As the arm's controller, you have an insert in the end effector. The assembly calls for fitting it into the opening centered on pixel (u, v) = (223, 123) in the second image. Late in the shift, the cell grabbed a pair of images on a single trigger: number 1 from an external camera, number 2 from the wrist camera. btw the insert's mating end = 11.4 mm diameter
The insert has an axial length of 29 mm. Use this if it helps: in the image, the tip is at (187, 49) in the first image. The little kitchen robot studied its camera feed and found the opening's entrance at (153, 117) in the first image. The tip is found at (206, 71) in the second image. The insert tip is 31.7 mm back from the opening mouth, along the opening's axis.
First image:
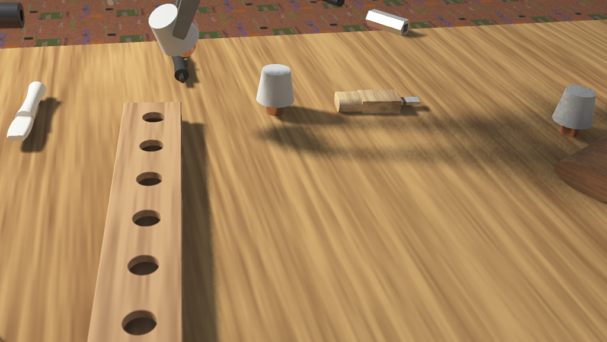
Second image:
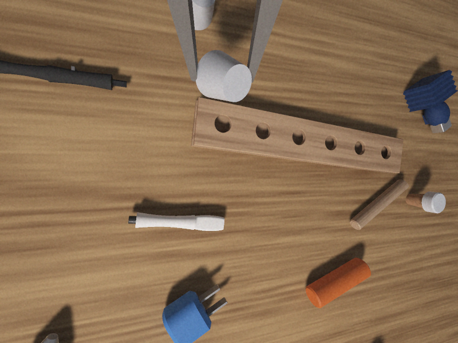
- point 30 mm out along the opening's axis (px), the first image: (150, 68)
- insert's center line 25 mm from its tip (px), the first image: (166, 21)
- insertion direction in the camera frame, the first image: [-0.05, 0.85, 0.53]
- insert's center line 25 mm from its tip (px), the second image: (232, 81)
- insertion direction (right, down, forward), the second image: [-0.32, -0.05, 0.95]
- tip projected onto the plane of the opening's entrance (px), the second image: (195, 88)
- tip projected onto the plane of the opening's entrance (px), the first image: (189, 98)

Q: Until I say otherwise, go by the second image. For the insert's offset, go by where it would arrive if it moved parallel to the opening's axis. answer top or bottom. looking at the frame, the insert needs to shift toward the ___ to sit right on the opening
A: bottom

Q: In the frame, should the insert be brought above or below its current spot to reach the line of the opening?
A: Below

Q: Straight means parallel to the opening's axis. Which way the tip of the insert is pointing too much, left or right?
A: It points too much to the left.

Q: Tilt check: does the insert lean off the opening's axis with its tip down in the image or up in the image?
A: up

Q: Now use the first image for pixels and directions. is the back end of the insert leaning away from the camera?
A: no

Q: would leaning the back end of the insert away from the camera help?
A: yes

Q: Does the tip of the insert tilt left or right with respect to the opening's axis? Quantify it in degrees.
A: right, 25.8°

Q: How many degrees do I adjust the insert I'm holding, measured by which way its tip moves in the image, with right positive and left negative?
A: -25.8°
